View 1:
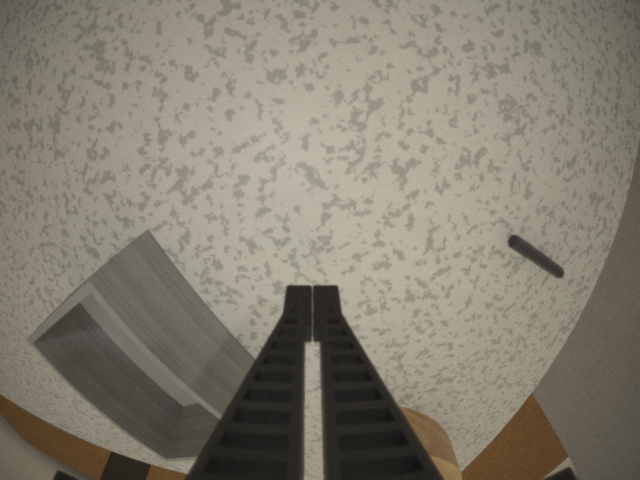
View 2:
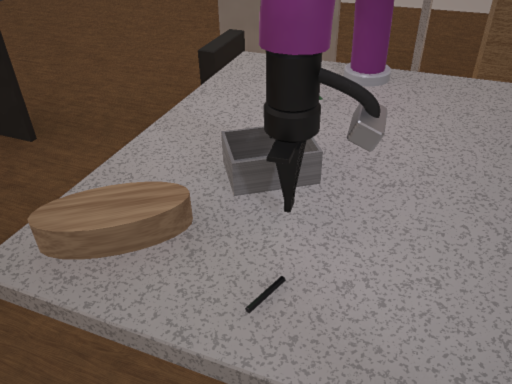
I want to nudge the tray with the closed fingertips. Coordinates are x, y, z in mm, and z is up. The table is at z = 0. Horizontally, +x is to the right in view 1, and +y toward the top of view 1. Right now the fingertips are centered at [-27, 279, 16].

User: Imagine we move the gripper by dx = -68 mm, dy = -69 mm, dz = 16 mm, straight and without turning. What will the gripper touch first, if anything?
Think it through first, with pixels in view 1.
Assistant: Path of the gripper's tip: [312, 292] to [193, 406]
Height above the table: 16 mm to 31 mm
After 49 mm, a finger hits the tray at [211, 407].
Answer: The tray

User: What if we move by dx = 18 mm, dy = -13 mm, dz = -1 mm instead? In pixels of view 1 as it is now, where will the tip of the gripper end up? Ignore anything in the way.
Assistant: [352, 314]

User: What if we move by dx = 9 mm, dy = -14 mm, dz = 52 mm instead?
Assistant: [340, 414]

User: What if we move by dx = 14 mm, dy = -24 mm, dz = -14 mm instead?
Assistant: [340, 316]

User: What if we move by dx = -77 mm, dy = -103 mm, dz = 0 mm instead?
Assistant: [201, 415]
